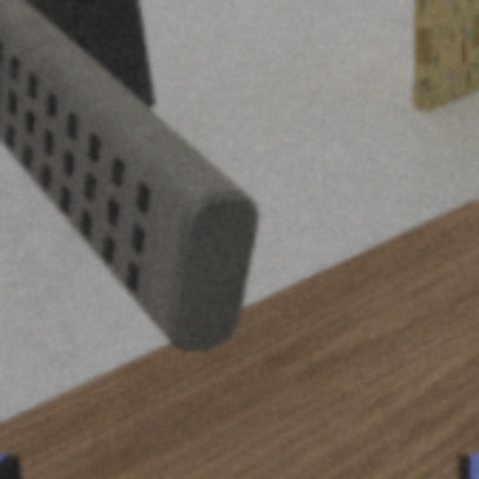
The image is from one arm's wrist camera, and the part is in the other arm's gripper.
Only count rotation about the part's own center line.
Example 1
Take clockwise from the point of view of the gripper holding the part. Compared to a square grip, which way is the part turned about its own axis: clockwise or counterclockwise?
Counterclockwise

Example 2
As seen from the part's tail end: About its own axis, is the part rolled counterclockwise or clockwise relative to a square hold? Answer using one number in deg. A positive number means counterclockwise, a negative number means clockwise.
16

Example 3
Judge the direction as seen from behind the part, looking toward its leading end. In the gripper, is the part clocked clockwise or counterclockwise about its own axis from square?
Counterclockwise
